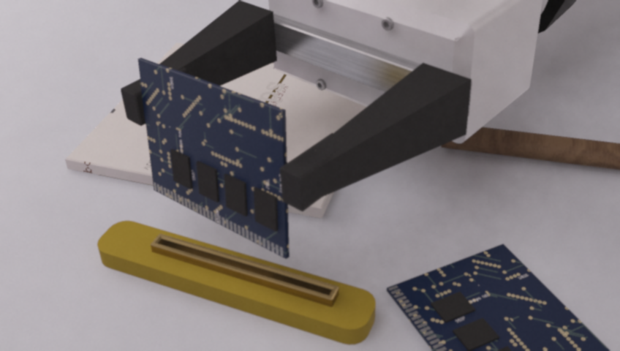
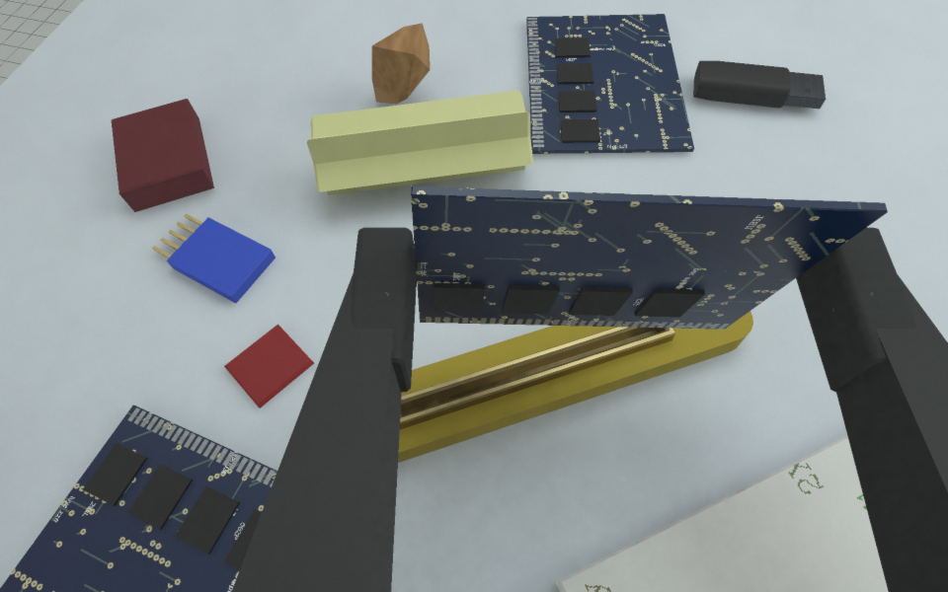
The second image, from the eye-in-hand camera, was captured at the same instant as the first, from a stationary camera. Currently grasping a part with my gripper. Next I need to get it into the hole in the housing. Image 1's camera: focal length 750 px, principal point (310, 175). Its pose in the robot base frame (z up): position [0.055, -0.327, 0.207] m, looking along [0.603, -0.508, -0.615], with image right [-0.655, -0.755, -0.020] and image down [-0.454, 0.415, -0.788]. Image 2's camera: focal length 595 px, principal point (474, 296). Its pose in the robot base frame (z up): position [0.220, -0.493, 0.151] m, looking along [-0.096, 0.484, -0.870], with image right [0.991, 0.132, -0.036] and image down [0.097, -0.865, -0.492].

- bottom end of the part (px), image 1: (216, 221)
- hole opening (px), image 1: (241, 264)
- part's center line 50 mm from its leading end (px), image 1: (206, 90)
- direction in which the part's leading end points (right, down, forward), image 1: [0.01, 0.88, 0.48]
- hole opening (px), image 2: (535, 365)
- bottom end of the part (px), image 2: (574, 322)
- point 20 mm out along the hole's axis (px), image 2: (540, 330)
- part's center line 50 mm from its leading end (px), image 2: (647, 209)
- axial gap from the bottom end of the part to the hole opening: 18.1 mm
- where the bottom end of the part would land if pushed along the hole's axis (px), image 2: (566, 355)
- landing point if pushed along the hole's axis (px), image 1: (221, 258)
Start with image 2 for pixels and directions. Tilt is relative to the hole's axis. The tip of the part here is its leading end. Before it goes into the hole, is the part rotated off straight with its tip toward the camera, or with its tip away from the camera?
It's rotated with its tip away from the camera.
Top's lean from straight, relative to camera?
6° toward the camera.
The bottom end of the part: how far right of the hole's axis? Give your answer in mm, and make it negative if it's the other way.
7.0
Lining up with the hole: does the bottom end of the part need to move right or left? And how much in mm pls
left, 7.0 mm
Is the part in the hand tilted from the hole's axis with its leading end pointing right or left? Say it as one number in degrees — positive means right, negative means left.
-7
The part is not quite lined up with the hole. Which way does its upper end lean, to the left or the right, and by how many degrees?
To the right, 7°
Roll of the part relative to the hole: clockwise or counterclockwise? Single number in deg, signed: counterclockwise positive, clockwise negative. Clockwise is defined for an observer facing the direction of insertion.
-18
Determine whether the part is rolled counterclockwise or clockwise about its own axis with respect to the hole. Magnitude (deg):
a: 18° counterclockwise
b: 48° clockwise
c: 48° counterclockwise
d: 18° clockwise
d
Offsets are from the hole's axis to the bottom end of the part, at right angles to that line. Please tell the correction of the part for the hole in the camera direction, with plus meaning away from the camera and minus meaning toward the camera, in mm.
-4.4 mm
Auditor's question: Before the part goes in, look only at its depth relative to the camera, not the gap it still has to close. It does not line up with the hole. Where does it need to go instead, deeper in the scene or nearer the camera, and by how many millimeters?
Nearer the camera, 4.4 mm
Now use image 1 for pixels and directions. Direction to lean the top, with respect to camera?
Toward the camera.
